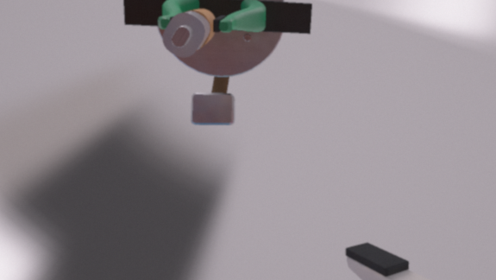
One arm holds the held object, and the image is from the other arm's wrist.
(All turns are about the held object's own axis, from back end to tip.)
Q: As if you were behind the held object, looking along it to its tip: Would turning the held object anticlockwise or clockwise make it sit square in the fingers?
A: clockwise
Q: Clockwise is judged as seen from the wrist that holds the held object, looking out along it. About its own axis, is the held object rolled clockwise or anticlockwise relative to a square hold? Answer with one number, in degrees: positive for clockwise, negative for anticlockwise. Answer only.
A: -31
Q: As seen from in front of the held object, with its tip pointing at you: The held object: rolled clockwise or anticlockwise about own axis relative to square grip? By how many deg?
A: 31° clockwise
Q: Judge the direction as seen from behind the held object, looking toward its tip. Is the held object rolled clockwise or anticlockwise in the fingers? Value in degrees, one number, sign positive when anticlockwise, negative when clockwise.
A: 31
